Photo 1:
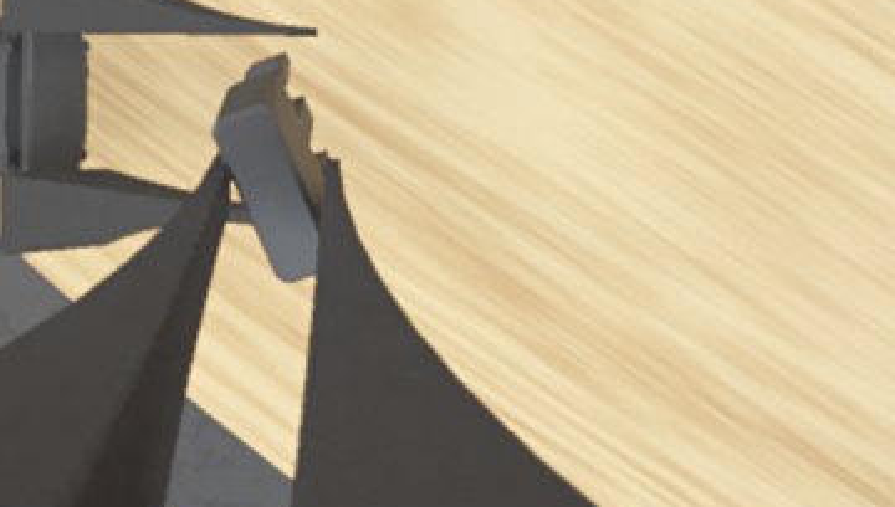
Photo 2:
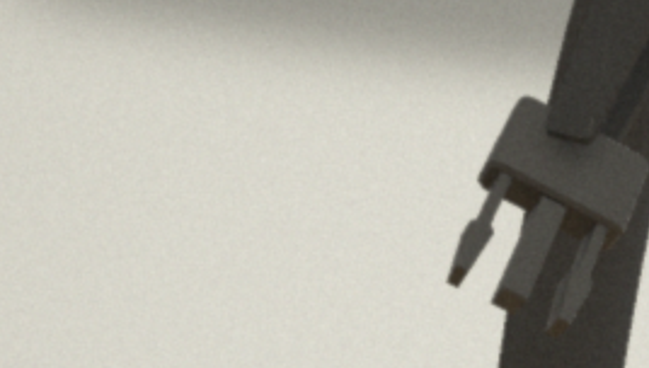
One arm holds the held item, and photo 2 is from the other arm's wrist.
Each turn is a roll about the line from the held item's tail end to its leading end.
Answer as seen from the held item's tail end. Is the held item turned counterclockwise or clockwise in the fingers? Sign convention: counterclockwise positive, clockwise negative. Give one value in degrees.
+24
